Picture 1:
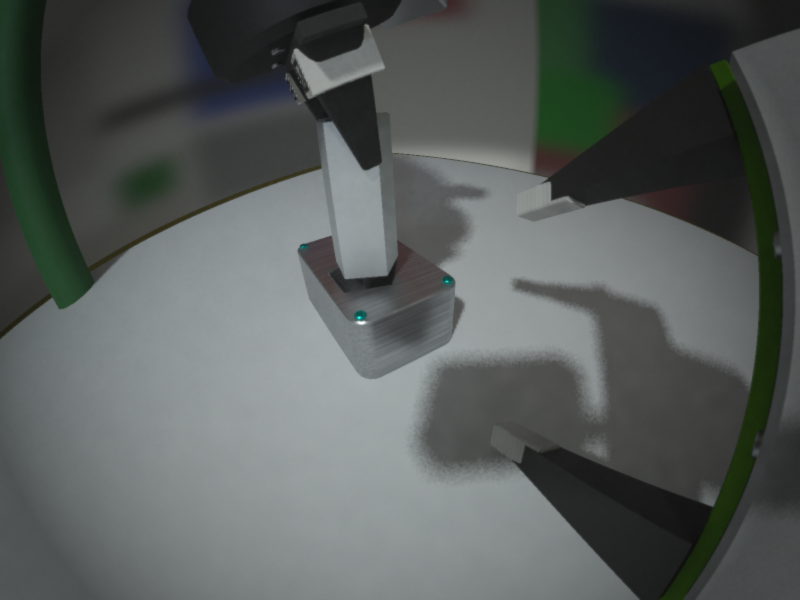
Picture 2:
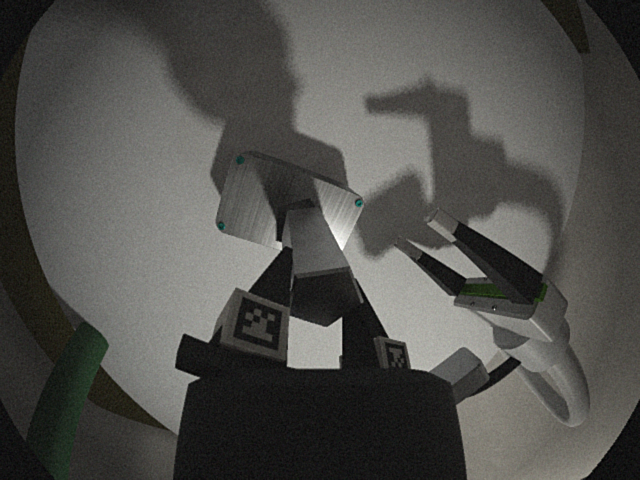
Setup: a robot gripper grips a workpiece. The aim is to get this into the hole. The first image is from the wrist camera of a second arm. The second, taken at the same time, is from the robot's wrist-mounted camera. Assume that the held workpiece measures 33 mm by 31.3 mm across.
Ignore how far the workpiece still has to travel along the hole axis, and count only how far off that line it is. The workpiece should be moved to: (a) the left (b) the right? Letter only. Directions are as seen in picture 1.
a
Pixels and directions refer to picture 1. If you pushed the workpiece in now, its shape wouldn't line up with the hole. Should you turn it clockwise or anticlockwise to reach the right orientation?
Turn it anticlockwise.
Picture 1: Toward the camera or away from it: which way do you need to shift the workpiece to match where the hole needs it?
Away
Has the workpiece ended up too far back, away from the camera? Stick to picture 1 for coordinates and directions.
No
